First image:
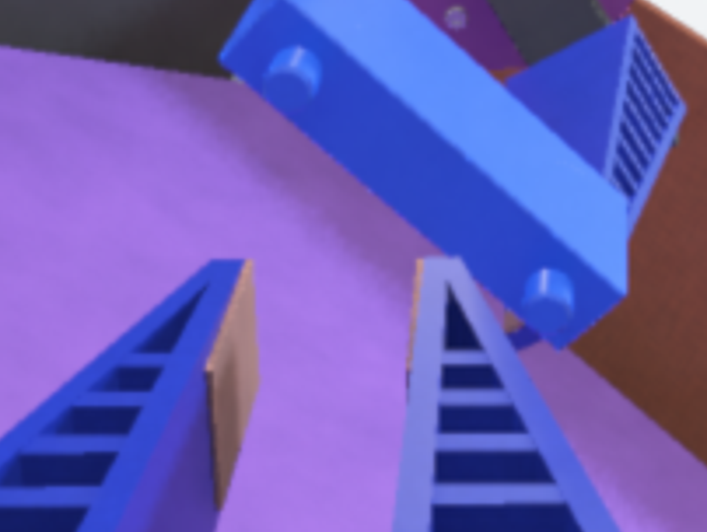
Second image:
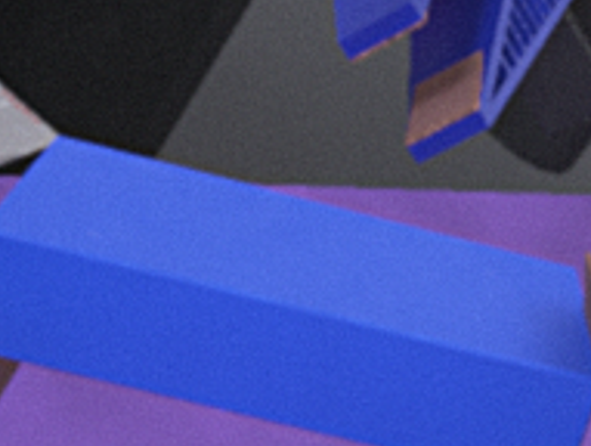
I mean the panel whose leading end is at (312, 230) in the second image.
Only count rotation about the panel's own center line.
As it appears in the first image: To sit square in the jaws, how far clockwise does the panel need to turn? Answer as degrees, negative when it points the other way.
16
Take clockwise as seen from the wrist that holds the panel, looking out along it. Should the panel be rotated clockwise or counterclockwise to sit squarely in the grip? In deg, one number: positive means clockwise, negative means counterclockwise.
-16
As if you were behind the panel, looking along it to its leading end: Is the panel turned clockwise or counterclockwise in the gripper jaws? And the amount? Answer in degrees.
16 degrees clockwise
